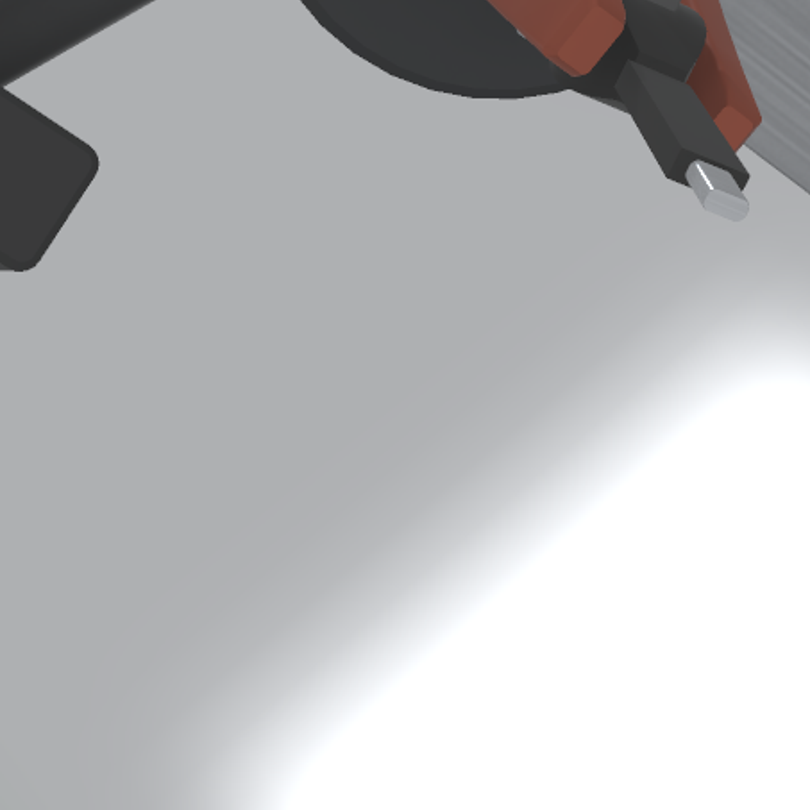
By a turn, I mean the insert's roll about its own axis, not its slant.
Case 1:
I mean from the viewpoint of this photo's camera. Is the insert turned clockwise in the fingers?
no
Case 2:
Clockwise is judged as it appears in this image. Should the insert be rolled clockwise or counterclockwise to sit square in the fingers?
clockwise
